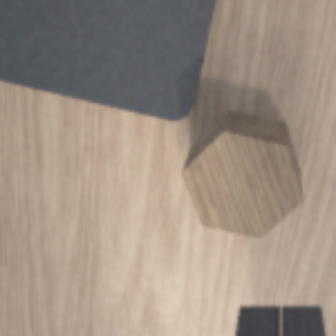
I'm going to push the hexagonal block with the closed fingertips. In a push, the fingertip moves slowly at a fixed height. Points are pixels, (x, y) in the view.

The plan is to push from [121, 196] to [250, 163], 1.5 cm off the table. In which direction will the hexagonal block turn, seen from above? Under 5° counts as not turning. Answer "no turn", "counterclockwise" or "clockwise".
clockwise
